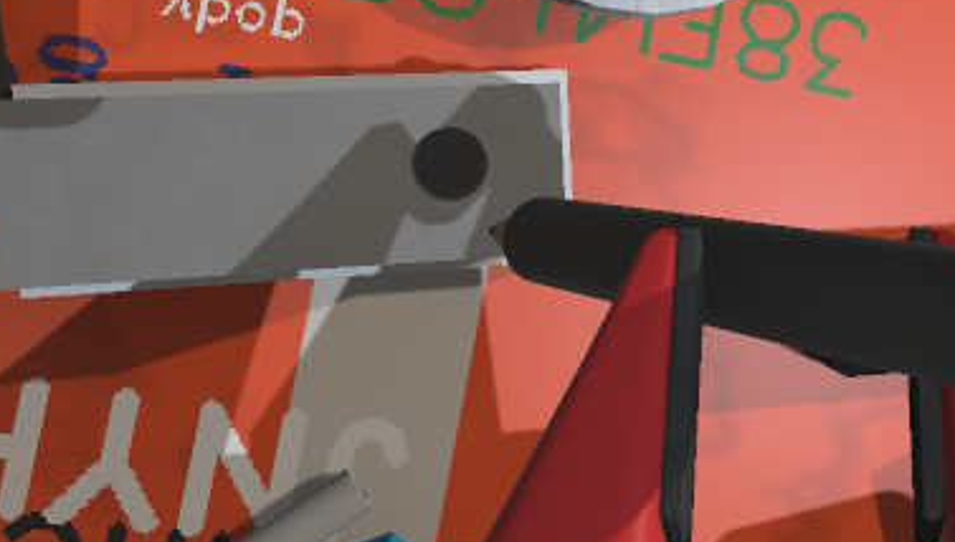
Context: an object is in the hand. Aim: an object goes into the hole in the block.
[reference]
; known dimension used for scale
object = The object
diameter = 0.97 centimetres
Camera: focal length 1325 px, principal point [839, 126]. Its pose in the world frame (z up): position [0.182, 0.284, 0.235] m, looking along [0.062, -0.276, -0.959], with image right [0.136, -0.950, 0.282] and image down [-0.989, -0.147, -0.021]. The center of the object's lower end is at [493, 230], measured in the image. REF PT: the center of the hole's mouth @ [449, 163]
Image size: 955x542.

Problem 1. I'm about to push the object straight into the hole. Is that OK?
No. Swing the object's tail end 21.0° left, pivoting on its leading end. Shift the object 5.1 mm left and 7.9 mm up in the image. Then slide it straight in.

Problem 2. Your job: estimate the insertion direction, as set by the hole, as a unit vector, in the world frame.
[0.00, 0.00, -1.00]

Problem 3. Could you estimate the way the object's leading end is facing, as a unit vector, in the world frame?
[-0.02, 0.36, -0.93]

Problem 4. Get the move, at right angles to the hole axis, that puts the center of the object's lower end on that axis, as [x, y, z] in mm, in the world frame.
[7.1, 6.1, 0.0]

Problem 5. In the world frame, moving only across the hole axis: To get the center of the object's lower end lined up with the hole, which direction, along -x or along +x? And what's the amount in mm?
7.1 mm +x
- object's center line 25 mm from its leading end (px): [587, 248]
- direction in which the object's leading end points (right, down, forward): [-0.61, -0.01, 0.79]
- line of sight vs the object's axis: 23.3°

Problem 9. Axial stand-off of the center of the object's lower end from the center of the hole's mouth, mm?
Can't tell exactly from nearly end-on: probably 23 to 43 mm. A look from the side would settle it.
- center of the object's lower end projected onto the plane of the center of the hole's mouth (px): [487, 220]
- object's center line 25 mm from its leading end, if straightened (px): [500, 243]
